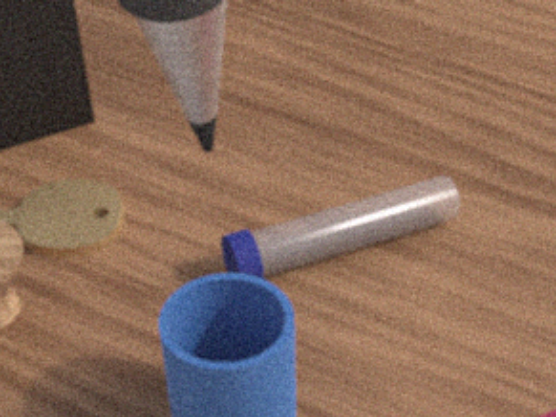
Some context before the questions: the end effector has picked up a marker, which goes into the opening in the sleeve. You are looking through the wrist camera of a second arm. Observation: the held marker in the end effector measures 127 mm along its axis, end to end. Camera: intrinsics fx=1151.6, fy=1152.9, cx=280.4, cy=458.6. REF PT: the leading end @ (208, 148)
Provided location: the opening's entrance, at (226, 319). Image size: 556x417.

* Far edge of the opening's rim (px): (223, 279)
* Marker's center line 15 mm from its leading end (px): (193, 75)
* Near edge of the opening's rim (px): (230, 362)
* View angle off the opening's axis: 46°
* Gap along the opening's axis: 40 mm
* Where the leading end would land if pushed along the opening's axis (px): (223, 329)
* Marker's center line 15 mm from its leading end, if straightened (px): (200, 62)
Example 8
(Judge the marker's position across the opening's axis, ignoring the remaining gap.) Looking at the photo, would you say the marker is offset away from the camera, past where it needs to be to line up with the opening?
No
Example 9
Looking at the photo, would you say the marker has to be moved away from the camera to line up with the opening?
Yes
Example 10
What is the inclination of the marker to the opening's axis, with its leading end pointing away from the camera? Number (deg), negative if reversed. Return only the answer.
10
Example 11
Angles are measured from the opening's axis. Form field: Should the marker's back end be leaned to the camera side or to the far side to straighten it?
The back end should be leaned 10° to the far side.
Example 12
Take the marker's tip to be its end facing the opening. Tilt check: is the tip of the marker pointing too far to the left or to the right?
right
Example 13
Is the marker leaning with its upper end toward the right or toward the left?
Its upper end is leaning toward the left.
